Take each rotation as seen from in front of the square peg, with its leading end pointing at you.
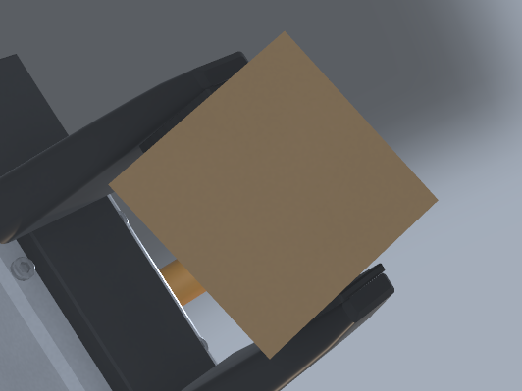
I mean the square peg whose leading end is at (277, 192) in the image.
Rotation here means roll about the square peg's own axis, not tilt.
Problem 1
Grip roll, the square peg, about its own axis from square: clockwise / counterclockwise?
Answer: counterclockwise

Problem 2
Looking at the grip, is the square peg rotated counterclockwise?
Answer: yes
